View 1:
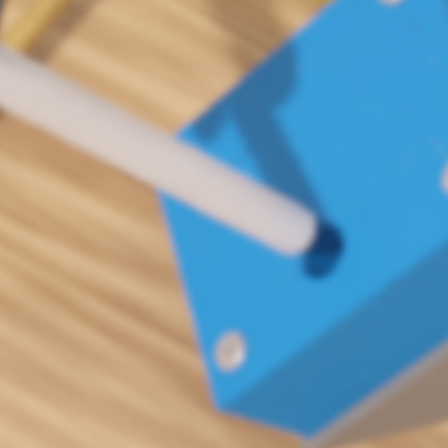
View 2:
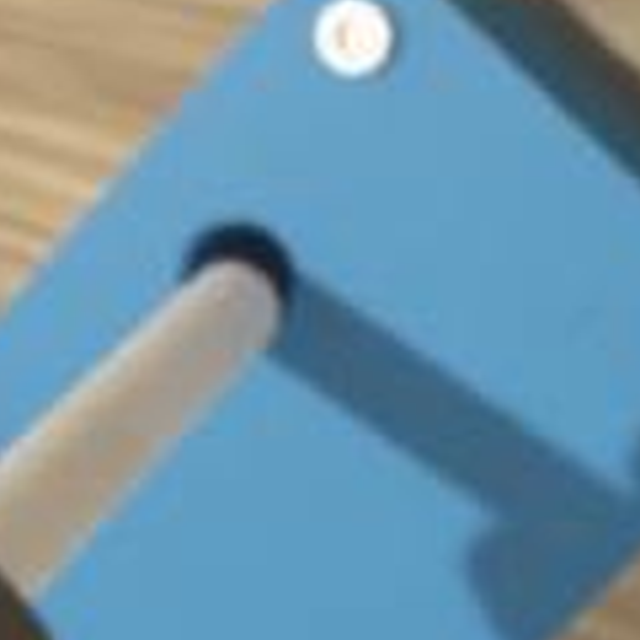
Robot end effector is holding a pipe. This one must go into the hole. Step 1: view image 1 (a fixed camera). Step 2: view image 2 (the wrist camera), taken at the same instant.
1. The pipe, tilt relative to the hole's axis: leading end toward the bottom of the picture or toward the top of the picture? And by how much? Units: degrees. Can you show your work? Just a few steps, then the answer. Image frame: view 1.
Leading end at [295, 231]
30 mm back along its center line: [132, 144]
If it were straight, that would be at [119, 160]
The difference has a component of 19.3 px toward the top of the picture
At about 8.68 px/mm, that's 19.3 / 8.68 = 2.2 mm
Its rear end leans asin(2.2 / 30) = 4° that way, so its leading end points toward the bottom of the picture
Answer: 4 deg down
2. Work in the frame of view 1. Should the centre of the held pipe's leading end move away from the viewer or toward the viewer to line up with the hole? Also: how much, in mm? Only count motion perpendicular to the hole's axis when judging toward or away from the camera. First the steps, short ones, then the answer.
View 1: leading end at [295, 231], hole at [319, 249]
View 2: leading end at [232, 309], hole at [238, 280]
Let g be the gap along the axis, d the offset away from view 1's camera, and s the offset downward in view 1
s ≈ -1.0 mm
In view 1 it looks 3.6 mm out along the axis: 0.72 g + 0.69 d = 3.6
In view 2 it looks 1.5 mm out along the axis: 0.3 g - 0.73 d - 0.62 s = 1.5
Solving: g = 4.4 mm, d = 0.6 mm
Answer: 0.6 mm toward
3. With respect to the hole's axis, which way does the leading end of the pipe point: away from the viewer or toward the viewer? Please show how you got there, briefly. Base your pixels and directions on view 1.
Leading end at [295, 231]
30 mm back along its center line: [132, 144]
If it were straight, that would be at [119, 160]
The difference has a component of 5.3 px toward the viewer
At about 5.44 px/mm, that's 5.3 / 5.44 = 1.0 mm
Its rear end leans asin(1.0 / 30) = 2° that way, so its leading end points away from the viewer
Answer: away
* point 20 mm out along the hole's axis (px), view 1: [208, 205]
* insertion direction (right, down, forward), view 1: [0.66, 0.22, 0.72]
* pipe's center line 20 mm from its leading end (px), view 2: [137, 403]
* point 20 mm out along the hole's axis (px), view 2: [158, 344]
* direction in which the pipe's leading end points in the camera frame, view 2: [0.20, -0.34, 0.92]
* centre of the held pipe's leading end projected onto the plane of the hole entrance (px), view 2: [248, 296]
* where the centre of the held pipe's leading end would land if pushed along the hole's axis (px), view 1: [319, 241]
